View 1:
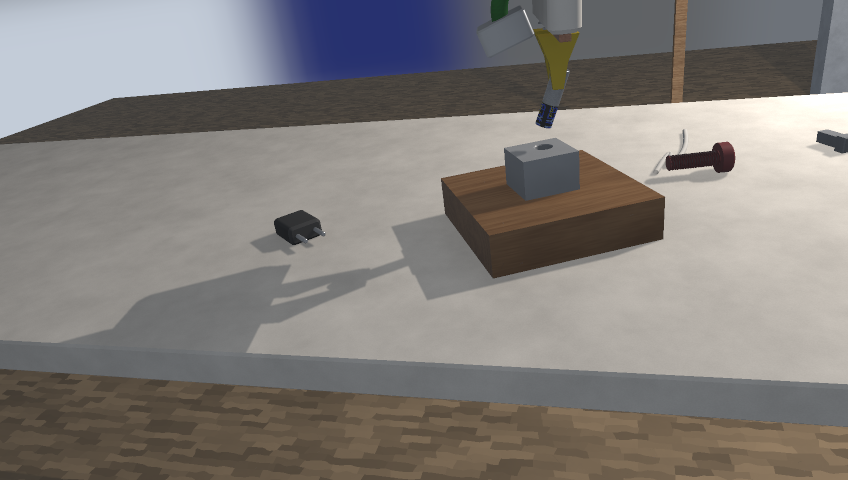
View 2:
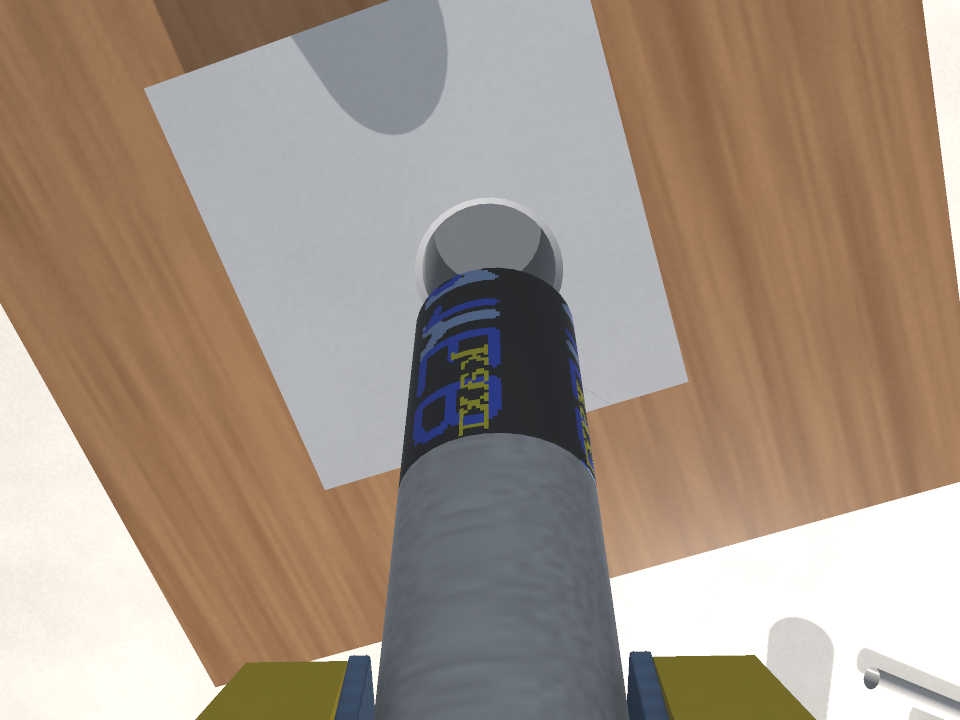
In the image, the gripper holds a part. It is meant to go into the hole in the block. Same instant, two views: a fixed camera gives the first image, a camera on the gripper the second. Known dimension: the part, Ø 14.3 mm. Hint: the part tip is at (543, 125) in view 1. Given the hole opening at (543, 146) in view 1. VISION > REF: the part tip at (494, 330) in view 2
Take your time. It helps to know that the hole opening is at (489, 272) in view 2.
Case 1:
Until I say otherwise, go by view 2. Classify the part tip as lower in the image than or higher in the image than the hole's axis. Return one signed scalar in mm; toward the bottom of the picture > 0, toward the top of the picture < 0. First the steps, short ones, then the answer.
Tip at (494, 330), hole at (489, 272)
Gap along the axis ≈ 18.9 mm
Pushed straight in, it lands at (491, 278)
Its miss has a component of 6.4 px toward the bottom of the picture
Scale that way ≈ 8.6 px/mm
Offset = 6.4 / 8.6 = 0.7 mm
=> 0.7
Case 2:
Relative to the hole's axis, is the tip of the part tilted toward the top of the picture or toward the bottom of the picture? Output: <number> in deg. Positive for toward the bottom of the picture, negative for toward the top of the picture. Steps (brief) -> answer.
Tip at (494, 330)
30 mm back along its center line: (499, 633)
If it were straight, that would be at (504, 501)
The difference has a component of 149.8 px toward the bottom of the picture
At about 14.5 px/mm, that's 149.8 / 14.5 = 10.3 mm
Its rear end leans asin(10.3 / 30) = 20° that way, so its tip points toward the top of the picture
=> -20
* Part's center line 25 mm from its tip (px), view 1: (552, 97)
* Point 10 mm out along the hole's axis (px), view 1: (542, 135)
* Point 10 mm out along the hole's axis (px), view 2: (490, 296)
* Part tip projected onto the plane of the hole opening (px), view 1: (544, 146)
